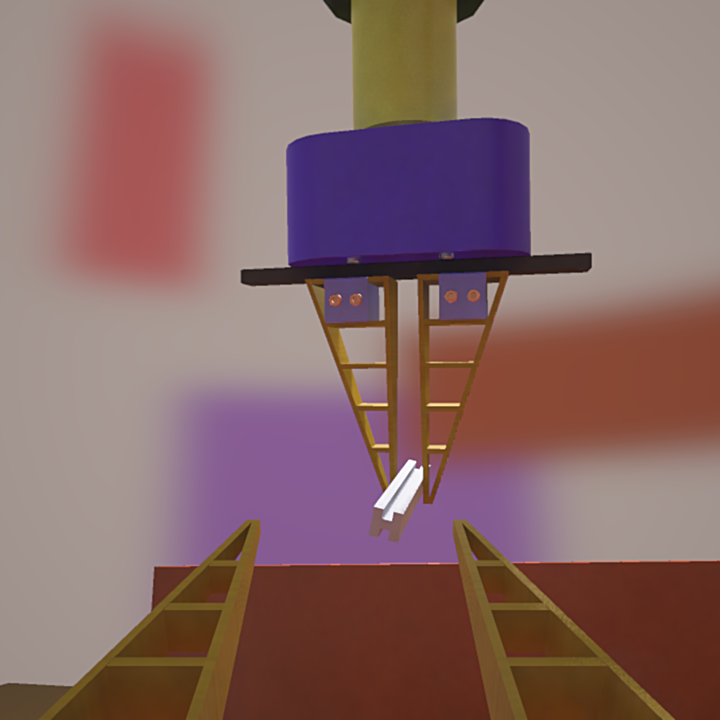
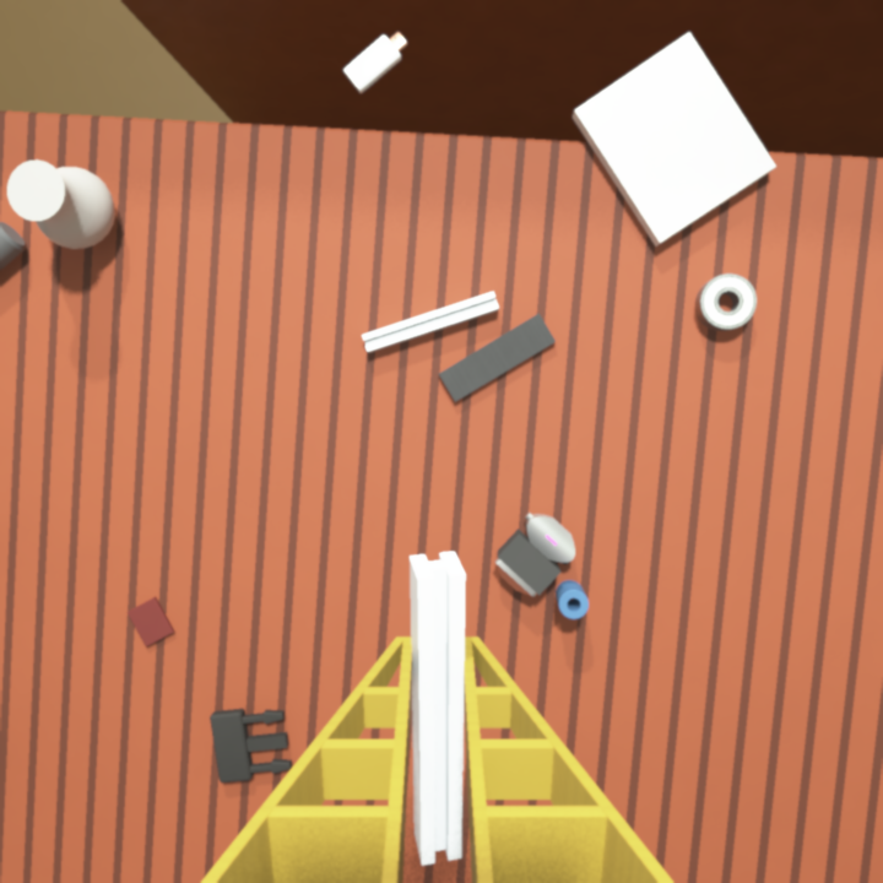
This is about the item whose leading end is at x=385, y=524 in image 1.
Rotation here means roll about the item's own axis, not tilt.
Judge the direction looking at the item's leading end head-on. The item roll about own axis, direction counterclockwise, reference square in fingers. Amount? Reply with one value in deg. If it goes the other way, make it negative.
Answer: -12

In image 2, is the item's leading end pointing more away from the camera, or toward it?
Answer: Away
